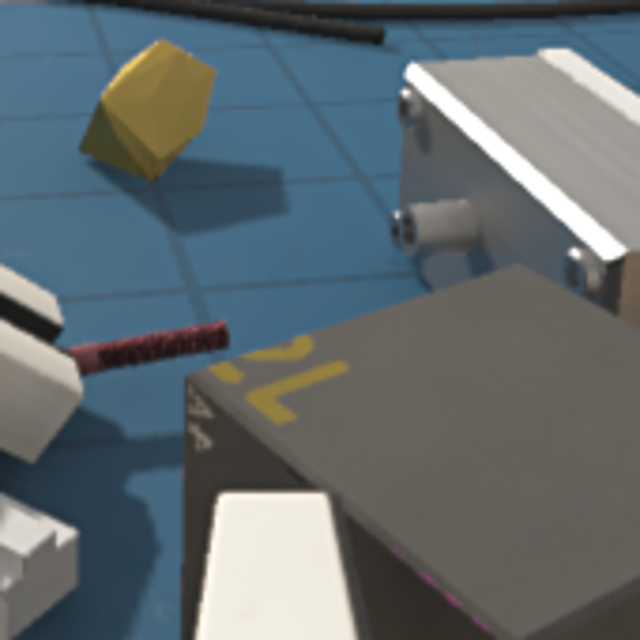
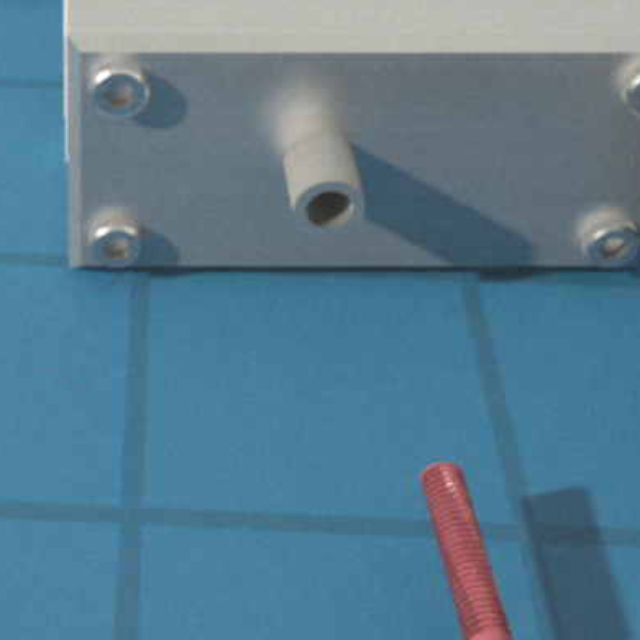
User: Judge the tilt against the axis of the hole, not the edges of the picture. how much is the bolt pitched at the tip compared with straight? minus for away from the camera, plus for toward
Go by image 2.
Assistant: +4°
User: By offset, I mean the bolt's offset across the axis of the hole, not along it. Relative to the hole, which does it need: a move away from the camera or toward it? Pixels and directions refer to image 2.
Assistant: toward
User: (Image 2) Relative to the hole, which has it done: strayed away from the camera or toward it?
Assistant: away
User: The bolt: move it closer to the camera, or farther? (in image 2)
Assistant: Closer
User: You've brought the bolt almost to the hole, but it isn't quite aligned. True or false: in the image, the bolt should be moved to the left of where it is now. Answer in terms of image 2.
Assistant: True
